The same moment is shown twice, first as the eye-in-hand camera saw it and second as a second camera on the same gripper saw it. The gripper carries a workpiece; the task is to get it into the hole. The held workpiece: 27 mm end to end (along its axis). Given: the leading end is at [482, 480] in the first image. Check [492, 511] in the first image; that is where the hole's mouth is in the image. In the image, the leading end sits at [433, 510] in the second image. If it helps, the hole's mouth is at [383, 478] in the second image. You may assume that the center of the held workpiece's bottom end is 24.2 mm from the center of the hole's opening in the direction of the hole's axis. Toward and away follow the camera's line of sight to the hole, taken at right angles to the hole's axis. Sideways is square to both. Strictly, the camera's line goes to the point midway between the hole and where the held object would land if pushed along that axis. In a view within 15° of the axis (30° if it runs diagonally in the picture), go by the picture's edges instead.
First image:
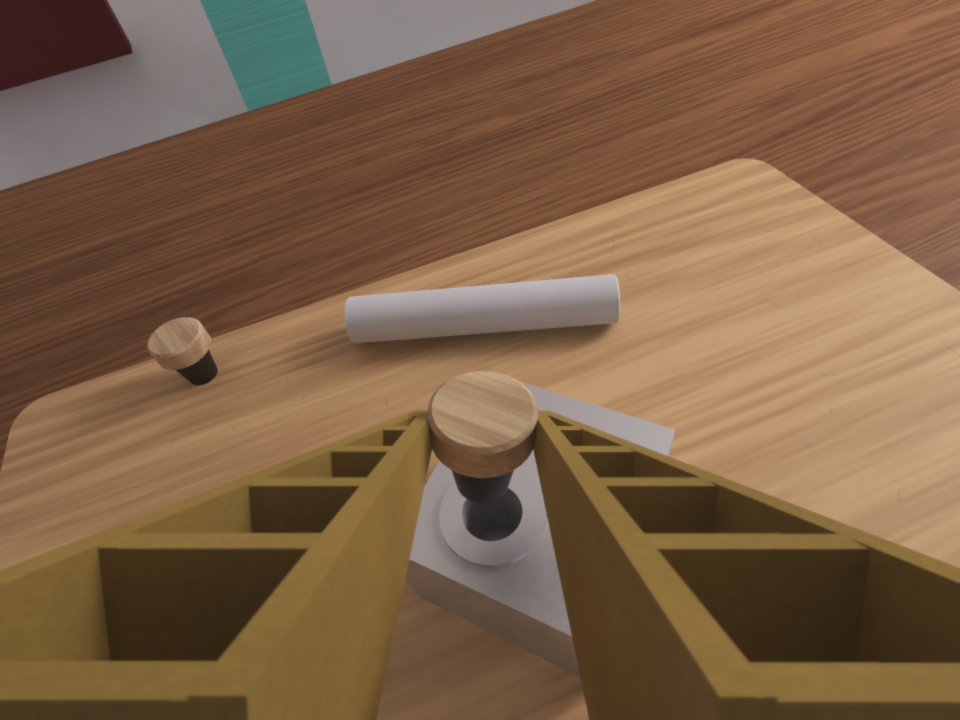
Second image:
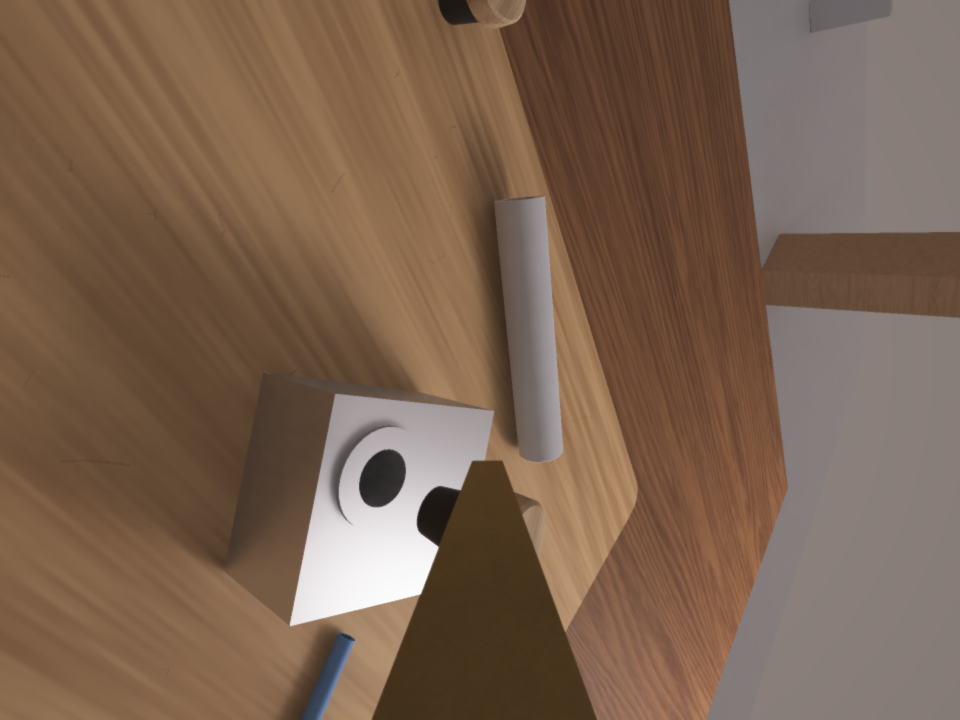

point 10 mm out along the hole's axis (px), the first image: [488, 495]
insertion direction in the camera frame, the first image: [0.12, 0.65, 0.75]
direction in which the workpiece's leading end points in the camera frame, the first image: [0.00, 0.73, 0.68]
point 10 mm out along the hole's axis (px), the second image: [406, 488]
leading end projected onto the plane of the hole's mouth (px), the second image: [374, 484]
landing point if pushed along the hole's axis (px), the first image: [492, 523]

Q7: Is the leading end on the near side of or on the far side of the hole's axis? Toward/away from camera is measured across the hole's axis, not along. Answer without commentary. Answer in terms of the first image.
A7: near side

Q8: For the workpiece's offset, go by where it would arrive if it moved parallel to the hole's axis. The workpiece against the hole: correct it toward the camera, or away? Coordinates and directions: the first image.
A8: away

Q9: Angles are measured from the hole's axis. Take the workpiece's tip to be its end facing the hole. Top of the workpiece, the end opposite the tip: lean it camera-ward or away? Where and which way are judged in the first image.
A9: Camera-ward

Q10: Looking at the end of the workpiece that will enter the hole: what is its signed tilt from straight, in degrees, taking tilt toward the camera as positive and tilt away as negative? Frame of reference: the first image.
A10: 5°

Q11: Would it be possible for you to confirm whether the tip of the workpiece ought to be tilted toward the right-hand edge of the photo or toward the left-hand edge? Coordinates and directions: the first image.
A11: It ought to be tilted toward the right-hand edge.

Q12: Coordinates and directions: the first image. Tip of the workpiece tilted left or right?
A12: Left
